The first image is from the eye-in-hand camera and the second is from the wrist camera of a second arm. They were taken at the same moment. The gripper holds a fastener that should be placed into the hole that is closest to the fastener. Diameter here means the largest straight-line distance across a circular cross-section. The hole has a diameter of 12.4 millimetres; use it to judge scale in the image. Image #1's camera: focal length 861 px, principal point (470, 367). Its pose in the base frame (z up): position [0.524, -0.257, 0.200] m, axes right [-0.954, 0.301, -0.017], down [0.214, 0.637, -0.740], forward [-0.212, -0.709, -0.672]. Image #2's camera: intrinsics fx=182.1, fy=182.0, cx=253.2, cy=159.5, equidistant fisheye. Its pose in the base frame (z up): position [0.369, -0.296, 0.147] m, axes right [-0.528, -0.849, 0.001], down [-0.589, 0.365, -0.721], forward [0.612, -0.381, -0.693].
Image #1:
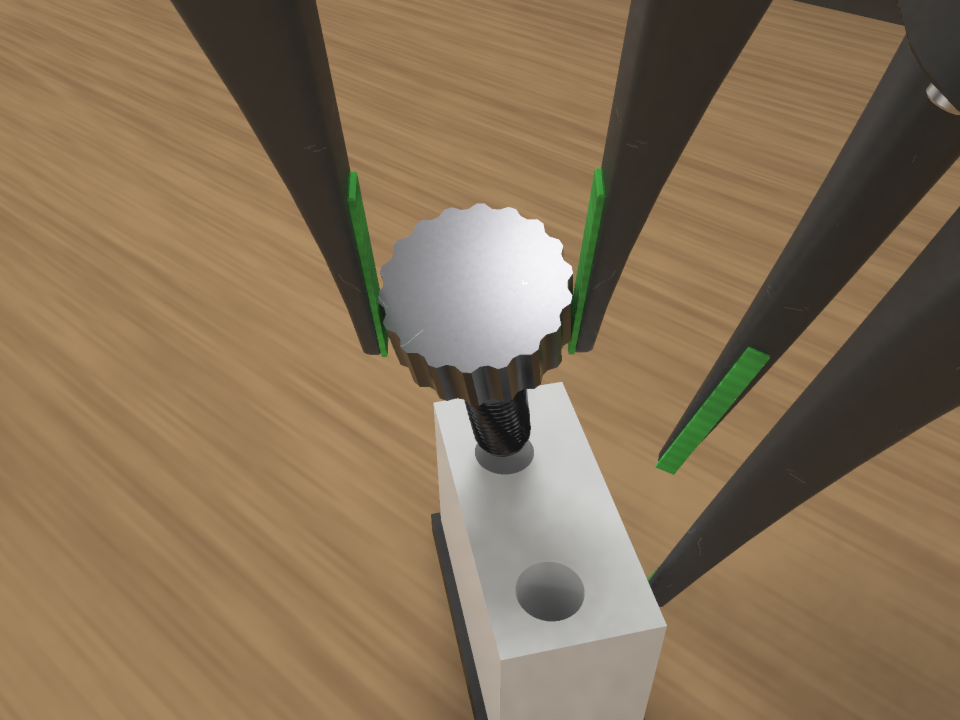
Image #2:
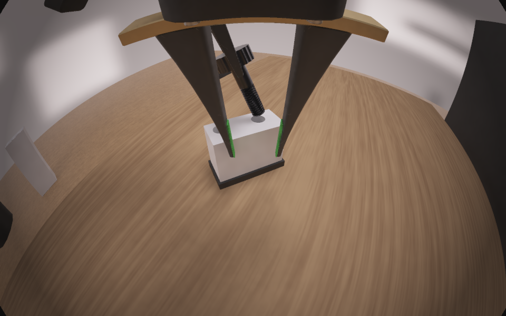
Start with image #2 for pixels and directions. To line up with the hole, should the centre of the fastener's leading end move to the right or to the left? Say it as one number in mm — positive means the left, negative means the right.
0
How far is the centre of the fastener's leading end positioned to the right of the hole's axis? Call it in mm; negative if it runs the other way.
0
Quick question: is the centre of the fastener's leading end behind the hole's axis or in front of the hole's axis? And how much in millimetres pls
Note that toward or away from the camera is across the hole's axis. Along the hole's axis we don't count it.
1 mm behind
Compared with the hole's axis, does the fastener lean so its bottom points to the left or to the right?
right
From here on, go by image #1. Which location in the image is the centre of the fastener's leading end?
(502, 430)
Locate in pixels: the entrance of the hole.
(504, 451)
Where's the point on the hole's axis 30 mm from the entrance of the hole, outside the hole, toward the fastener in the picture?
(506, 342)
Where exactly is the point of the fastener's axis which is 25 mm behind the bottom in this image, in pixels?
(492, 378)
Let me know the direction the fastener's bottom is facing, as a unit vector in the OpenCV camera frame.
[0.11, 0.44, 0.89]
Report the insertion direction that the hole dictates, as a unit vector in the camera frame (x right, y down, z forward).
[0.02, 0.74, 0.67]
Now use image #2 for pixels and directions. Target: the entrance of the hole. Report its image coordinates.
(258, 118)
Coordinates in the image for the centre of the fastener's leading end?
(258, 112)
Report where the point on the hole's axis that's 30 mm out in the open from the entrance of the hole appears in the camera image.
(258, 86)
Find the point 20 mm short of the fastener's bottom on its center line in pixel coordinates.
(249, 92)
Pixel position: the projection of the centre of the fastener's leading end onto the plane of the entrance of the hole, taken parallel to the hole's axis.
(258, 118)
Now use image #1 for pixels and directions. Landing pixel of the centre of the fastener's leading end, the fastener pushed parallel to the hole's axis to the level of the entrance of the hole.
(502, 449)
